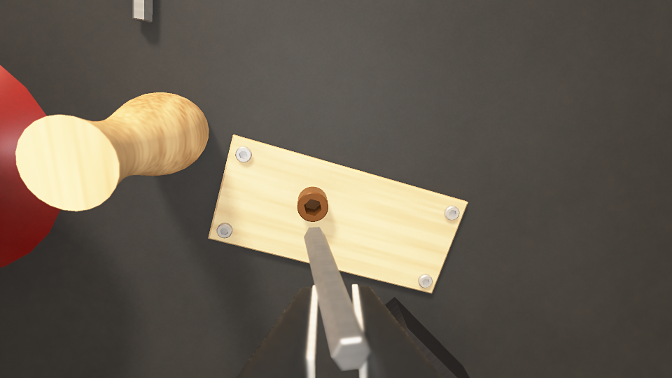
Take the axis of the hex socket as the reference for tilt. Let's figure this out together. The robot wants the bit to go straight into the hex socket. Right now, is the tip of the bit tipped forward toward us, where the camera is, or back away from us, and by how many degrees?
Back away from us, 2.0 degrees.
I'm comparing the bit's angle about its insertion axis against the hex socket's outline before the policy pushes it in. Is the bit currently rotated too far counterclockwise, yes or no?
Yes.
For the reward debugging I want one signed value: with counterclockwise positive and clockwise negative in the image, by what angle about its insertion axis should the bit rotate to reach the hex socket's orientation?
-18.1°
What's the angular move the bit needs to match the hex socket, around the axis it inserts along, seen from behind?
18.1 degrees clockwise
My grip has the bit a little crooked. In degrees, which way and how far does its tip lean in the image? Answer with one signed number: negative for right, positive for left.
5.0°
